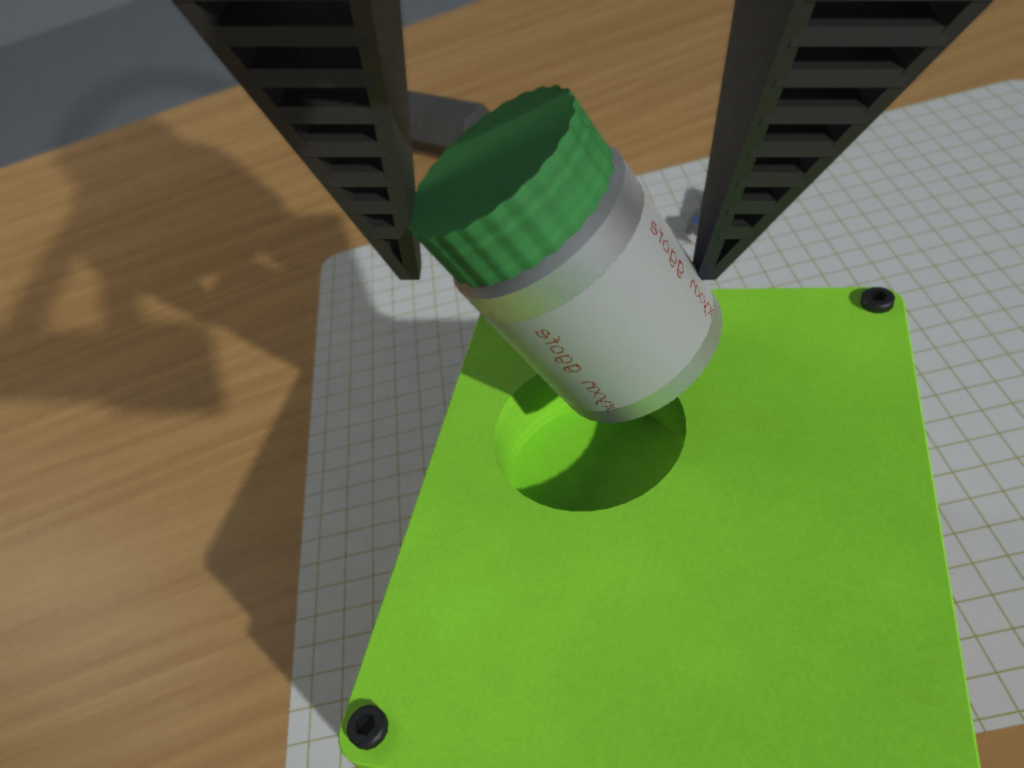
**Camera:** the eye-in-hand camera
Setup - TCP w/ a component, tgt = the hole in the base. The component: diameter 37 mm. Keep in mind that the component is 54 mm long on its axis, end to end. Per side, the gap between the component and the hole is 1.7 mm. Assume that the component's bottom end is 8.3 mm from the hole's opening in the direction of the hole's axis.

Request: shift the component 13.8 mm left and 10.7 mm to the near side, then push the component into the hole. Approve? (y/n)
No. Tilt the component's rear end 23.5° right and 3.5° to the near side, pivoting on its lower end. Then make that move, and push it straight in.

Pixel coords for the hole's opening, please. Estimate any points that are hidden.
(587, 428)

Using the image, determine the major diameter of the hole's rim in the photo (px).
194 px

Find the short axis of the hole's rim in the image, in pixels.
151 px

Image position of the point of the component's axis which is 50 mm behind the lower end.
(500, 177)

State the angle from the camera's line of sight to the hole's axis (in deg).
38.7°

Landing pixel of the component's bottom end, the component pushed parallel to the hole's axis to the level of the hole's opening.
(645, 380)

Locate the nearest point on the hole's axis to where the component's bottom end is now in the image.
(581, 403)
